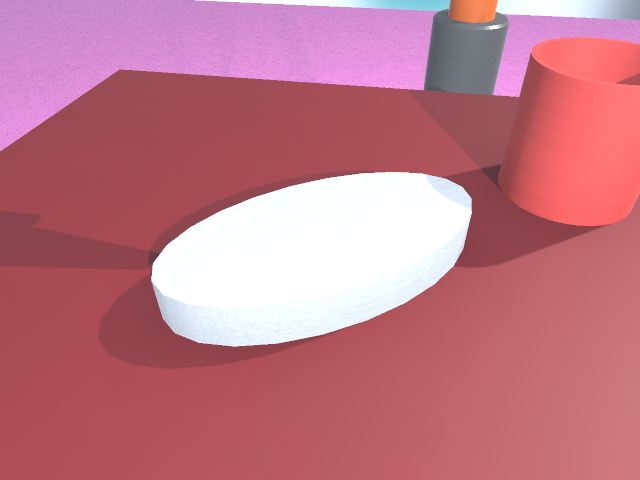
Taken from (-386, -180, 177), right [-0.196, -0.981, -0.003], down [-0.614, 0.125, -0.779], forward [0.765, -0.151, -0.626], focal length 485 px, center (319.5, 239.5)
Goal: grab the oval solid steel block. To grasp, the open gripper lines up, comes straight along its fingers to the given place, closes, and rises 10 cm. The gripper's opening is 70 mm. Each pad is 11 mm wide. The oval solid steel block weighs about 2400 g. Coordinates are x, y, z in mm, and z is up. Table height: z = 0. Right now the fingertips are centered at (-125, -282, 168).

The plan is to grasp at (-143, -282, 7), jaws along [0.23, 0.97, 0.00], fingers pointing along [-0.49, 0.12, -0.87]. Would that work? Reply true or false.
false
